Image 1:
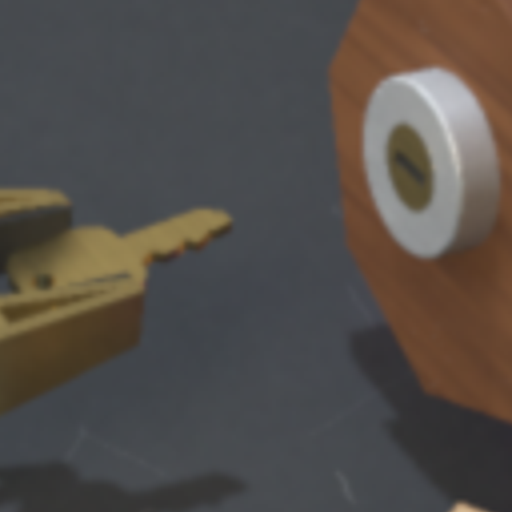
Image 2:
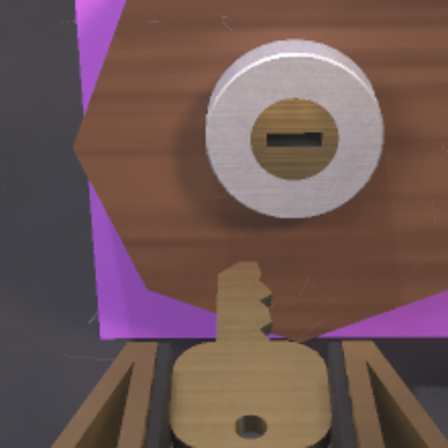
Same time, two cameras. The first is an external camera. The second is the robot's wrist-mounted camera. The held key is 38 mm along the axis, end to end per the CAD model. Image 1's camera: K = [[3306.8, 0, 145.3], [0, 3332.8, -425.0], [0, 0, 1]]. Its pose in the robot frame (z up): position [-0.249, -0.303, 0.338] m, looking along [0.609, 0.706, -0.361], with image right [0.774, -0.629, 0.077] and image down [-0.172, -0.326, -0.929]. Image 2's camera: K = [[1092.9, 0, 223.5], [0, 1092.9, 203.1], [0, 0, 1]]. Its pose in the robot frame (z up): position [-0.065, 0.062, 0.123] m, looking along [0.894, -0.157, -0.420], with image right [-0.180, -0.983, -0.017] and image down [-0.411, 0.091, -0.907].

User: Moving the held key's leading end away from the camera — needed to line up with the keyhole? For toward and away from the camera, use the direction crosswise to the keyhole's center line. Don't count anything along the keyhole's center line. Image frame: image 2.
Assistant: No

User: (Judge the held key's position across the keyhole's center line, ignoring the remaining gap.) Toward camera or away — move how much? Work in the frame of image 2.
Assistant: 7.9 mm toward the camera.

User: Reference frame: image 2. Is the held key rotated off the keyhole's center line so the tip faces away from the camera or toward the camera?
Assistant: Toward
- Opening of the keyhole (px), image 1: (410, 167)
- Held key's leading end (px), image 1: (228, 221)
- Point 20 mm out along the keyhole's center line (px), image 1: (305, 191)
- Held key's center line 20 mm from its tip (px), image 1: (120, 261)
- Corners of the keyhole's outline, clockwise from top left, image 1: (396, 147), (425, 175), (424, 188), (394, 160)
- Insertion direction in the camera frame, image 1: [0.88, -0.10, 0.46]
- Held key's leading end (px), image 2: (248, 267)
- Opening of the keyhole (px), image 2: (294, 139)
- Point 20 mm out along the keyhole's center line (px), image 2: (300, 189)
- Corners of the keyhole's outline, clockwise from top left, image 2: (267, 133), (322, 132), (322, 146), (267, 146)
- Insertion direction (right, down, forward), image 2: [0.02, -0.42, 0.91]
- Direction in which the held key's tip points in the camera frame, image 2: [0.01, -0.55, 0.84]
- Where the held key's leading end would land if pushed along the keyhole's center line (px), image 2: (247, 186)
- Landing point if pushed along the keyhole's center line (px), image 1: (379, 187)

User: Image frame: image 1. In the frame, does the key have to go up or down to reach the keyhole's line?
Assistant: It has to go up in the frame.

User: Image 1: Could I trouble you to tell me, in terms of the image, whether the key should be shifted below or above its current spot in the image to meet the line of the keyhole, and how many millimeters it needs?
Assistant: Above, 2.0 mm
